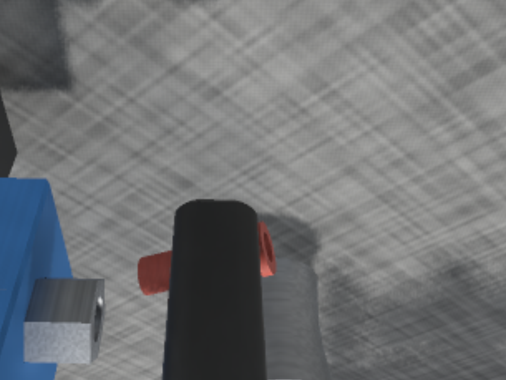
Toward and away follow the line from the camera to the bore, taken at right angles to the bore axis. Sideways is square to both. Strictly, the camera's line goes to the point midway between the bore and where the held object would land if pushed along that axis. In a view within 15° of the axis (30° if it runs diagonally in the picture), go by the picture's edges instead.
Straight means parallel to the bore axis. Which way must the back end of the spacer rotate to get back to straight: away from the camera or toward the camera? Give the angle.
Away from the camera, 18°
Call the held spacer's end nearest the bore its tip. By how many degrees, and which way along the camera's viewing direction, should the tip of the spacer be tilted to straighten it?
18° toward the camera
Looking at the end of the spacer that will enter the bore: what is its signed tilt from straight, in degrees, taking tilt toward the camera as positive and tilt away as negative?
-18°
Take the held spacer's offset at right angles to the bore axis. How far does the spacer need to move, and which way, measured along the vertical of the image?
8 mm toward the bottom
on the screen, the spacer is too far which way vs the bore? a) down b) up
b
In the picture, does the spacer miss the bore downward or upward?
It misses upward in the picture.
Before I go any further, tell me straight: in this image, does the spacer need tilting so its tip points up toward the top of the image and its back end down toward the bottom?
Yes
